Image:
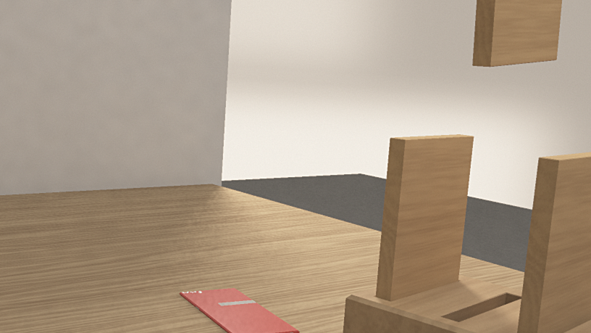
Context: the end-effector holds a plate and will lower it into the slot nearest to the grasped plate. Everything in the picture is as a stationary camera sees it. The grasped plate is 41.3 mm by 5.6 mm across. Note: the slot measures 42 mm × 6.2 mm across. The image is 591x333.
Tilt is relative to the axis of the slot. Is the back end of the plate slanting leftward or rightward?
It slants leftward.

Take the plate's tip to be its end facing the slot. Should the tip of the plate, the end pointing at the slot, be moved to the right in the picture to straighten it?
No

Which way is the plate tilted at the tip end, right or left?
Right

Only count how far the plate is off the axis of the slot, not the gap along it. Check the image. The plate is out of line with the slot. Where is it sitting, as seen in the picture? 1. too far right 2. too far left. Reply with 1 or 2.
1

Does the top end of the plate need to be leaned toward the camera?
No

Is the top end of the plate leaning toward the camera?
Yes
